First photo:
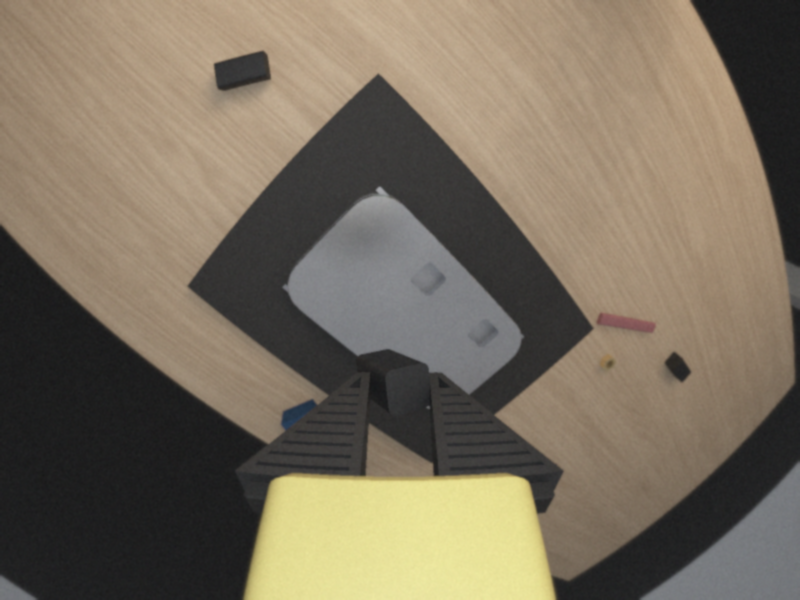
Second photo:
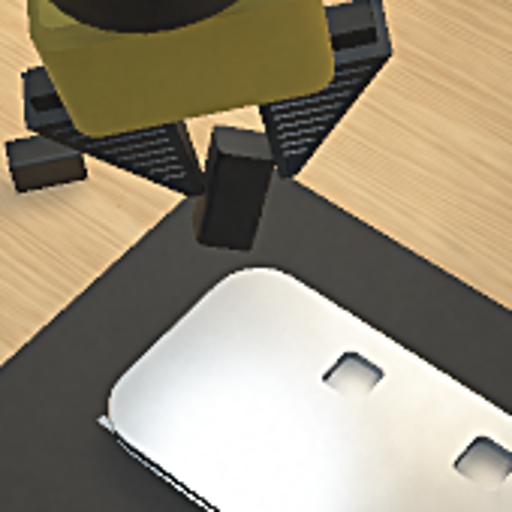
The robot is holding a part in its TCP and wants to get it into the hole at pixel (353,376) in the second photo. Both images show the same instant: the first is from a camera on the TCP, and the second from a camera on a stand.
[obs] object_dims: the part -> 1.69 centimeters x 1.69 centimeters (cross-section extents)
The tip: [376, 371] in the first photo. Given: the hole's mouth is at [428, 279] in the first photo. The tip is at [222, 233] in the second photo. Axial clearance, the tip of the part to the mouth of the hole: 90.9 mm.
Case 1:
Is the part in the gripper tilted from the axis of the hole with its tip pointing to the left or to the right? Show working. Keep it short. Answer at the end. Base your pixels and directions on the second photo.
Tip at [222, 233]
20 mm back along its center line: [237, 173]
If it were straight, that would be at [215, 187]
The difference has a component of 21.2 px to the right
At about 3.55 px/mm, that's 21.2 / 3.55 = 6.0 mm
Its back end leans asin(6.0 / 20) = 17° that way, so its tip points to the left
Final answer: Left

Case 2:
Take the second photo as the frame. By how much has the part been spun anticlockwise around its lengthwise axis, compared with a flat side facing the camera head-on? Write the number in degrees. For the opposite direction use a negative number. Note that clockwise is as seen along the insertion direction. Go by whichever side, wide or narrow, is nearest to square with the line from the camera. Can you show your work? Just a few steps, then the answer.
Across its tip, its midline runs from [193, 229] to [249, 237]
Square to the camera, that would run from [193, 225] to [250, 240]
So it's rolled about 14° anticlockwise
Final answer: +14

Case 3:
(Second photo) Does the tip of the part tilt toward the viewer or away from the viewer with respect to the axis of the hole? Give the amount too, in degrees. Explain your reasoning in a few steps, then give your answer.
If it were straight, the part would be seen about 40° from end-on
It's seen about 61° from end-on
Its back end leans 61 - 40 = 21° away from the viewer, so its tip points toward the viewer
Final answer: 21 degrees toward

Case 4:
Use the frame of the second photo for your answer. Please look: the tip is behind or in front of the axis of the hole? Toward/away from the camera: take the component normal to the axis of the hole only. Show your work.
The second photo: tip at [222, 233], hole at [353, 376]
The first photo: tip at [376, 371], hole at [428, 279]
Let g be the gap along the axis, d the offset away from the second photo's camera, and s the offset to the right in the second photo
s ≈ -39.1 mm
In the second photo it looks 41.9 mm out along the axis: 0.55 g + 0.84 d + 0.06 s = 41.9
In the first photo it looks 23.1 mm out along the axis: 0.41 g - 0.78 d + 0.48 s = 23.1
Solving: g = 90.1 mm, d = -6.3 mm
Final answer: In front

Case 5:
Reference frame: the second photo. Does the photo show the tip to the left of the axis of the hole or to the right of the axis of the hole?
Left

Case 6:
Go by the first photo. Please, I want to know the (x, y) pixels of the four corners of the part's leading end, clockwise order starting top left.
[355, 355], [393, 347], [397, 385], [360, 394]

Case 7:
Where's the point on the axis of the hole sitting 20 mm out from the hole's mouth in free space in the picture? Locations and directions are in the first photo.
[435, 292]

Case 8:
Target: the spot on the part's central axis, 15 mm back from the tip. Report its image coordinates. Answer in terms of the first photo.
[391, 379]

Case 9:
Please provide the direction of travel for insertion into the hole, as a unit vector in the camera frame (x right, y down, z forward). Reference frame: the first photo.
[-0.13, -0.42, 0.90]

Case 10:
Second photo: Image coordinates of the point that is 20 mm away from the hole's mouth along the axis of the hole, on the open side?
[353, 344]

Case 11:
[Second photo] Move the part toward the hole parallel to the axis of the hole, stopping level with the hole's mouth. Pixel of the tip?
[244, 398]

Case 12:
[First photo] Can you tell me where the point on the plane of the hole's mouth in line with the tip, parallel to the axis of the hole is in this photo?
[365, 288]
